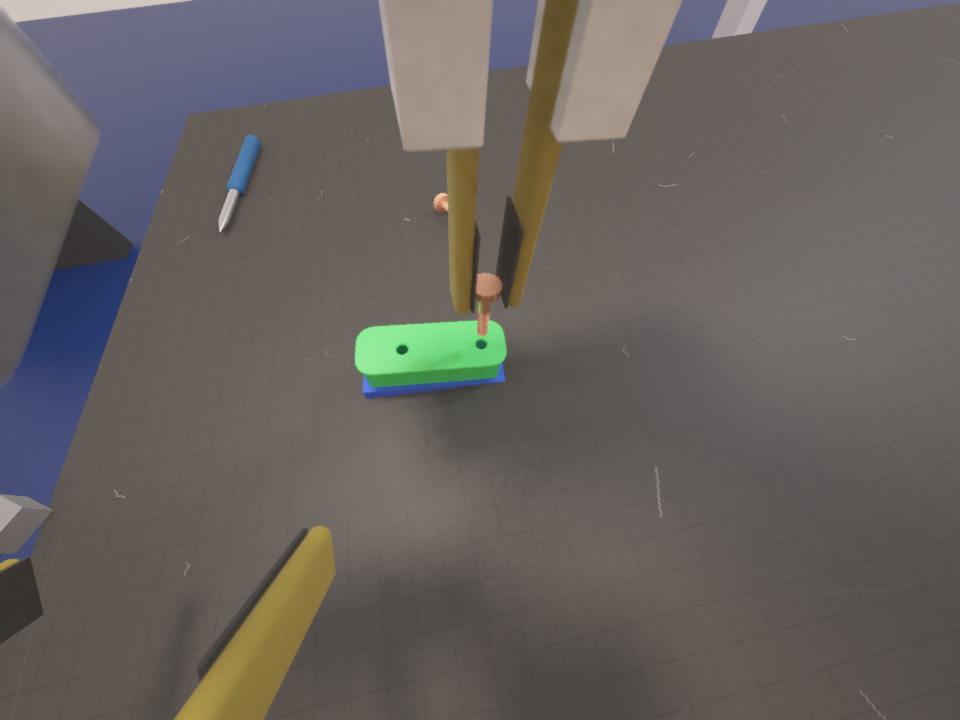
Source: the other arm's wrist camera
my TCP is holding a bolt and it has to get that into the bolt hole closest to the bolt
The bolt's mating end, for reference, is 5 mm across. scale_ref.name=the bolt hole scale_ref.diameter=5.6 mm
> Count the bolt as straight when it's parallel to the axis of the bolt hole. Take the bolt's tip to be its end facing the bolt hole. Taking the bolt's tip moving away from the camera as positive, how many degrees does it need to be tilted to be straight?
3°
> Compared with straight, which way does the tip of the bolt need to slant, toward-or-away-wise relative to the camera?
Away from the camera
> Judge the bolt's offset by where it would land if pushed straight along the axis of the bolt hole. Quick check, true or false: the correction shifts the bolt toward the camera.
False
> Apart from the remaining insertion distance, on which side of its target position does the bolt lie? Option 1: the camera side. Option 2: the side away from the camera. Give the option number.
1
